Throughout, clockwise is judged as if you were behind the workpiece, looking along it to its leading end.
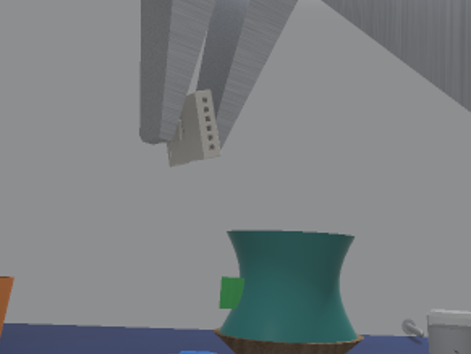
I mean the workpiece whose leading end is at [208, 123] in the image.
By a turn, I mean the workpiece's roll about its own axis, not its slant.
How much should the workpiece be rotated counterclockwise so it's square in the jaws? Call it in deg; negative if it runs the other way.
24
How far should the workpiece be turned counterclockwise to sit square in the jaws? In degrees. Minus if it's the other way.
24
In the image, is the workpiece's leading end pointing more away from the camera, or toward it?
toward
